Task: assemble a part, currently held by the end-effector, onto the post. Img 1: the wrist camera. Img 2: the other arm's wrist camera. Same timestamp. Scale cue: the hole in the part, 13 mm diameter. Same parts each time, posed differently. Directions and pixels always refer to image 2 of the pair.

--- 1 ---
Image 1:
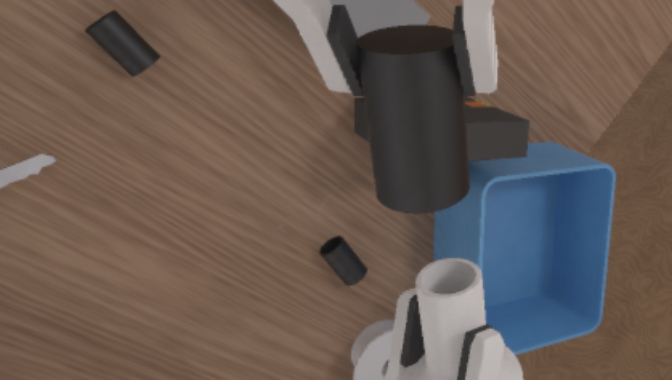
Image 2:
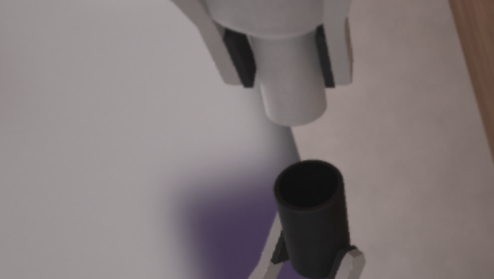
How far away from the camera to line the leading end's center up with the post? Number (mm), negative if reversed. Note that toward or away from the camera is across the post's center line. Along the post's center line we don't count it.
3.0

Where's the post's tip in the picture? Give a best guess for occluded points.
(296, 107)

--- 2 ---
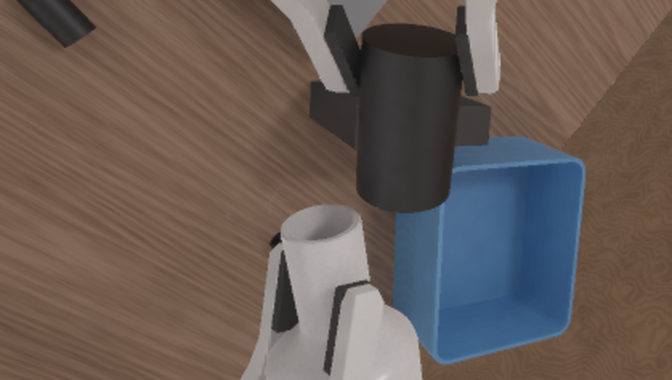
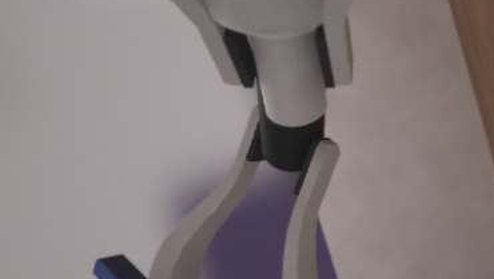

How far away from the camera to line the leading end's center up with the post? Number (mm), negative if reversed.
-14.3

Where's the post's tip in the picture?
(296, 107)

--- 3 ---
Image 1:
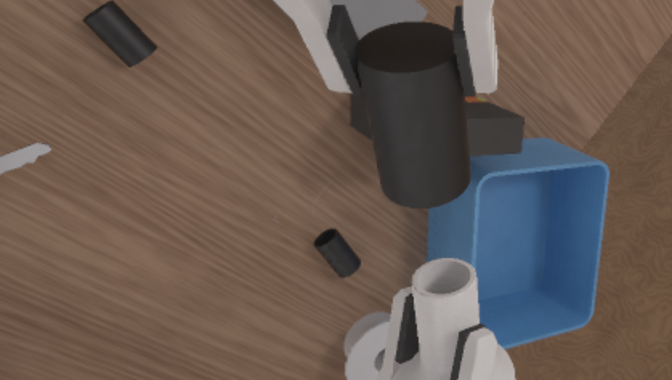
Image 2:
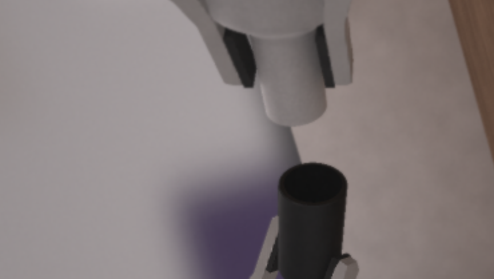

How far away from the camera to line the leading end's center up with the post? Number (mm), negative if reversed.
1.3

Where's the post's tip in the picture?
(296, 107)
